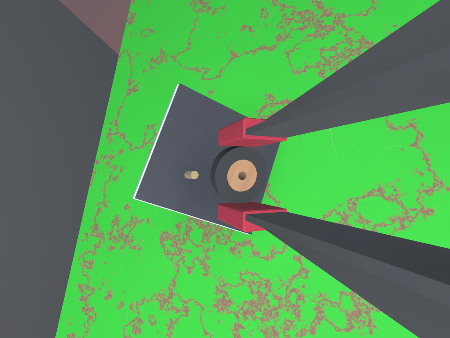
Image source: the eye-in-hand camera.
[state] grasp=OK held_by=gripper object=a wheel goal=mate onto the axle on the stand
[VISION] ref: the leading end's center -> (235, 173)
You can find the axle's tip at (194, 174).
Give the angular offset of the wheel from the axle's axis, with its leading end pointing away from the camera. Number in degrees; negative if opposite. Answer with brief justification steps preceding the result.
Leading end at (235, 173)
10 mm back along its center line: (242, 175)
If it were straight, that would be at (242, 173)
The difference has a component of 0.2 px nearer to the camera
At about 1.5 px/mm, that's 0.2 / 1.5 = 0.1 mm
Its back end leans asin(0.1 / 10) = 1° that way, so its leading end points further from the camera
So: 1

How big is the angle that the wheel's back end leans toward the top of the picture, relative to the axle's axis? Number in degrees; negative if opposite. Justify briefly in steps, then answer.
Leading end at (235, 173)
10 mm back along its center line: (242, 175)
If it were straight, that would be at (242, 173)
The difference has a component of 2.8 px toward the bottom of the picture
At about 1.67 px/mm, that's 2.8 / 1.67 = 1.7 mm
Its back end leans asin(1.7 / 10) = 10° that way, so its leading end points toward the top of the picture
So: -10

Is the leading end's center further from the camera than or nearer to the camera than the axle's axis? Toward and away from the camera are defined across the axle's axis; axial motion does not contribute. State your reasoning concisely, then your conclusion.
Leading end at (235, 173), axle at (194, 174)
Gap along the axis ≈ 3.5 mm
Pushed straight on, it lands at (233, 173)
Its miss has a component of 39.0 px further from the camera
Scale that way ≈ 1.5 px/mm
Offset = 39.0 / 1.5 = 26.0 mm
So: further
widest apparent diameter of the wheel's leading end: 54 px
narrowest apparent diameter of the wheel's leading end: 49 px
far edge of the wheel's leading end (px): (259, 173)
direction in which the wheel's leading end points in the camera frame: [-0.36, -0.15, 0.92]
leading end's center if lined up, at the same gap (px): (196, 175)
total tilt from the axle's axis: 10°
